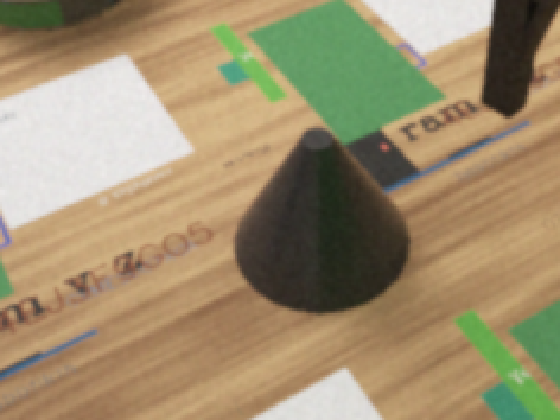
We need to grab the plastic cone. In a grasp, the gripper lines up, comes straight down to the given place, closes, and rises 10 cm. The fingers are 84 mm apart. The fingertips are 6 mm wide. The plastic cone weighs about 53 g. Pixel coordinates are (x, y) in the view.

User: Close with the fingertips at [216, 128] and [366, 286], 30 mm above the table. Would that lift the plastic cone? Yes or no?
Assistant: No
